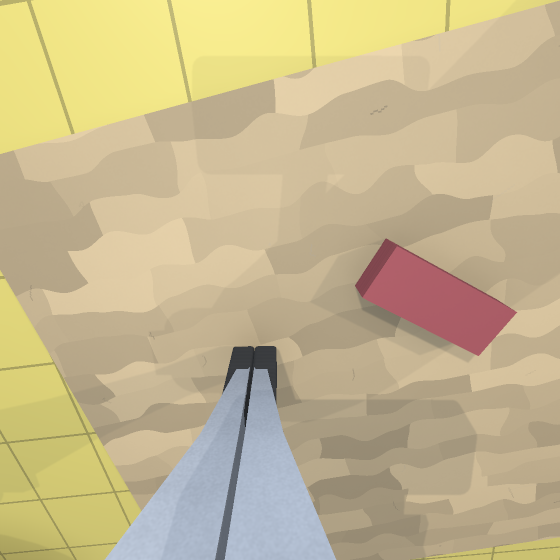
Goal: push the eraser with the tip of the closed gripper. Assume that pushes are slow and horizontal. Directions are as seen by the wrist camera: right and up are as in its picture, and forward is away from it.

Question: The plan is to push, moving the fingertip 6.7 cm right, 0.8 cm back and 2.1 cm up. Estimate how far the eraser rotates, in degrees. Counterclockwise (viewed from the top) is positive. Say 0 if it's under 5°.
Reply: 0
